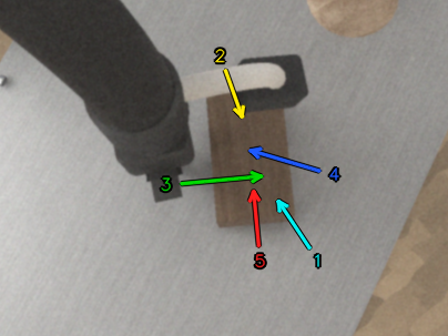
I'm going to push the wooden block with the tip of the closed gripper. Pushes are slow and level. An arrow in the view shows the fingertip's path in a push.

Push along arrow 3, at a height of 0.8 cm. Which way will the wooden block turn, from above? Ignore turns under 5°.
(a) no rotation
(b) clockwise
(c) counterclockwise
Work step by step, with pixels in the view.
The push goes from (181, 183) to (260, 176).
In the view, it goes mostly right.
The center of mass is at (249, 158).
The push's line passes below the center of mass.
Pushing right, below the center of mass, turns it counterclockwise.
Answer: c
